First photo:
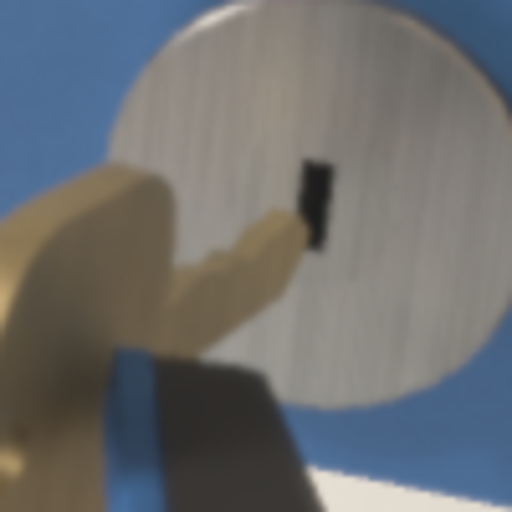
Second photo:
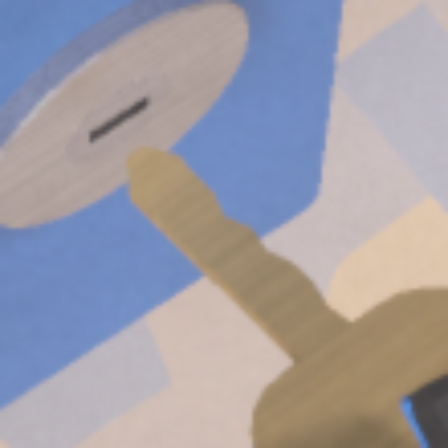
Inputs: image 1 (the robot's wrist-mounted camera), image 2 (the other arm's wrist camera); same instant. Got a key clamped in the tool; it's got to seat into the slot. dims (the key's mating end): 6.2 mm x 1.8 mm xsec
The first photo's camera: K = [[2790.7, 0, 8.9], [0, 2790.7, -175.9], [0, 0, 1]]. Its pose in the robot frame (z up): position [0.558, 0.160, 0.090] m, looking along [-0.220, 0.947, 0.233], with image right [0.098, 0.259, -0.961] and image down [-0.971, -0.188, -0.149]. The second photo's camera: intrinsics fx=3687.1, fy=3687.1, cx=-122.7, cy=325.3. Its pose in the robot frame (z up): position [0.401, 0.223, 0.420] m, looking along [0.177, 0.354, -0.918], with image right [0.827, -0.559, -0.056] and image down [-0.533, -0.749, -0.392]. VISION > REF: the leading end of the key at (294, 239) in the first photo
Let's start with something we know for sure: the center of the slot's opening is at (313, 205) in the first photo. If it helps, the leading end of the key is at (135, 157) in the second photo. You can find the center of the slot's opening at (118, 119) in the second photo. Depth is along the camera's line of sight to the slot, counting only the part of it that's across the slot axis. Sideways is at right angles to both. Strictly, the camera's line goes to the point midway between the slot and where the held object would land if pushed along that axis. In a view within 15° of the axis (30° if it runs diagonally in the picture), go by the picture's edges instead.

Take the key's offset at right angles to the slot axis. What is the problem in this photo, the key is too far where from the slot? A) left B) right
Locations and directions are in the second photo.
A
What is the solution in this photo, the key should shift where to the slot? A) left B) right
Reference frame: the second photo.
B
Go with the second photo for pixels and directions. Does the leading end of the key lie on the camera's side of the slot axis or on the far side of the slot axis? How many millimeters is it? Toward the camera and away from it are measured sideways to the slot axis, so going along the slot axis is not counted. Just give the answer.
camera's side, 0.9 mm
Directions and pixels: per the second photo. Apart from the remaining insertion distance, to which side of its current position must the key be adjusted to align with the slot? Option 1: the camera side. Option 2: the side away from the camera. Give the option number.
2
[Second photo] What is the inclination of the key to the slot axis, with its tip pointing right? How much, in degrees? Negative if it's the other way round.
-6.2
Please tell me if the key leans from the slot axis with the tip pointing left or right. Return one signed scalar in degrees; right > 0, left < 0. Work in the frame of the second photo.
-6.2
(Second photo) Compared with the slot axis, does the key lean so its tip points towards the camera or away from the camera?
away
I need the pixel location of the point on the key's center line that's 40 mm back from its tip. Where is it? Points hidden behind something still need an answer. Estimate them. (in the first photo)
(52, 404)
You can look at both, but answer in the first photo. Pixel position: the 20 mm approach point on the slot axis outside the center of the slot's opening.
(264, 305)
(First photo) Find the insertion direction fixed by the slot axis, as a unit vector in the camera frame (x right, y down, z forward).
[0.26, -0.19, 0.95]
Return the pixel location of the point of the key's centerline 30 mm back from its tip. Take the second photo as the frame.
(346, 362)
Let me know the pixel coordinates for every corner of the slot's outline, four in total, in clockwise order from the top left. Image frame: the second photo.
(88, 133), (147, 95), (147, 106), (89, 144)
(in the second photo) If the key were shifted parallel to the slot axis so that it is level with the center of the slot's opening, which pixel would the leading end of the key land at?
(108, 123)
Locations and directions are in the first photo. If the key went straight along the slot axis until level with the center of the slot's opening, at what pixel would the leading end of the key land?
(303, 219)
